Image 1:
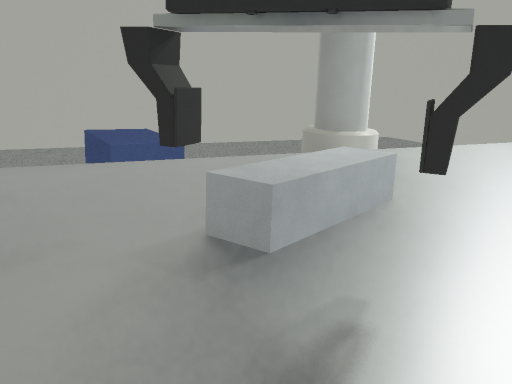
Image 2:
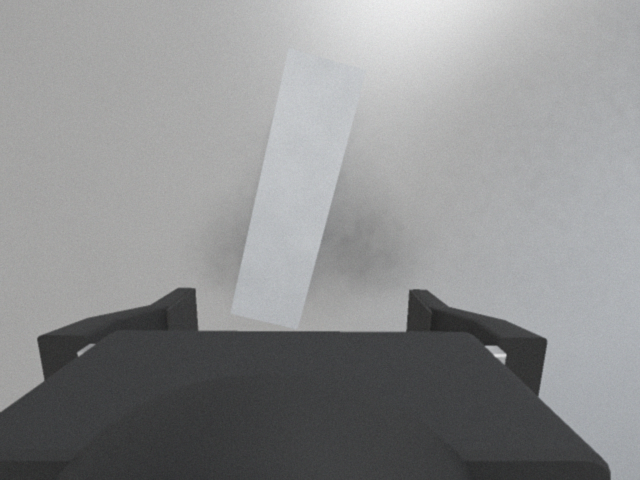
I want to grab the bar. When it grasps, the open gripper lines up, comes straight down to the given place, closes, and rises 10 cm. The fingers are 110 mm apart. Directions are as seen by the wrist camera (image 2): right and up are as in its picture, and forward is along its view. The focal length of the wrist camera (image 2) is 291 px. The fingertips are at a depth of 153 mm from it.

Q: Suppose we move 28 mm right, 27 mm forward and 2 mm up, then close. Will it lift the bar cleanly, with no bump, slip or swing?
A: No.

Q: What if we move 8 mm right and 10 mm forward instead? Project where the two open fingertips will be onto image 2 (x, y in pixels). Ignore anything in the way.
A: [219, 305] and [416, 306]

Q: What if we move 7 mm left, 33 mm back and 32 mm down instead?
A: [146, 405] and [414, 405]
